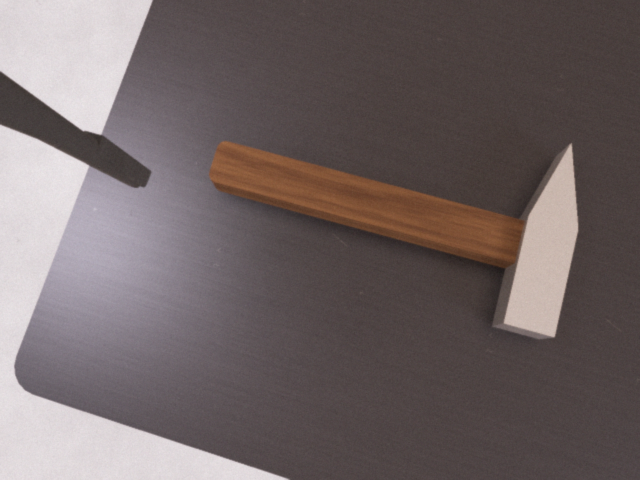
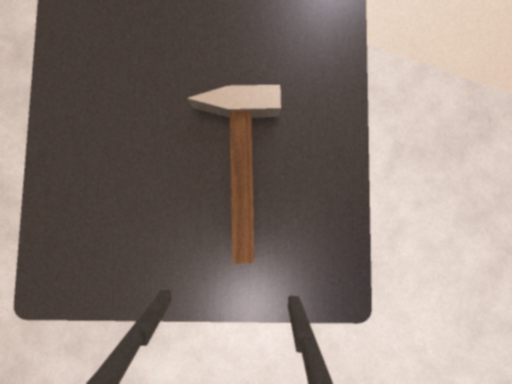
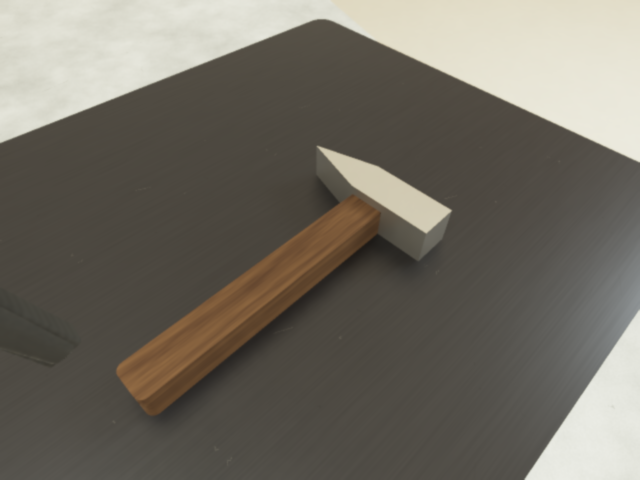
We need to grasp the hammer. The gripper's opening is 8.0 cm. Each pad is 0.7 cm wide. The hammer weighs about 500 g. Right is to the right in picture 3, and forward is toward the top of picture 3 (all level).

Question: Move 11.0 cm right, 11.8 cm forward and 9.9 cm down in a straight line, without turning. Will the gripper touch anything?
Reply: No
